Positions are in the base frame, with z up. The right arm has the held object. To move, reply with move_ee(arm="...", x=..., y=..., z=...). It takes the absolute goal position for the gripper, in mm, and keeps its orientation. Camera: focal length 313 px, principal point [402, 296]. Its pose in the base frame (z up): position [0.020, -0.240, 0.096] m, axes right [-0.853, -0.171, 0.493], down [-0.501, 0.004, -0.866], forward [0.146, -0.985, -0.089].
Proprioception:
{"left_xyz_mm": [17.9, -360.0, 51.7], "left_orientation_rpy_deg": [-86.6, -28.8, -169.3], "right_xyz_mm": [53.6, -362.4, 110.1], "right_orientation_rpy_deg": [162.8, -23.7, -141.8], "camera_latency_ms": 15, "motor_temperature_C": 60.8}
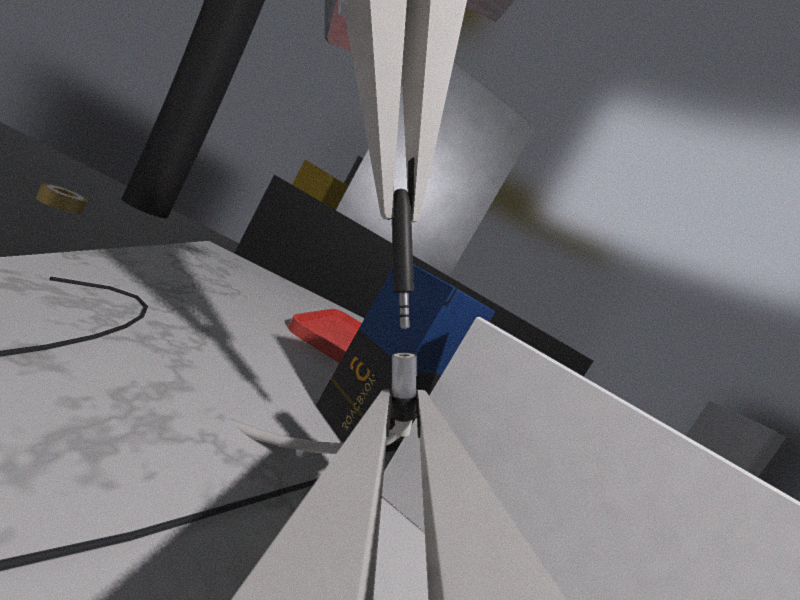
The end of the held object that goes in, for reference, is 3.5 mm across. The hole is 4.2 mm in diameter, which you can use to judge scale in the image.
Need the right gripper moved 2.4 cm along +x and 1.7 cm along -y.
move_ee(arm="right", x=77.6, y=-379.4, z=110.1)
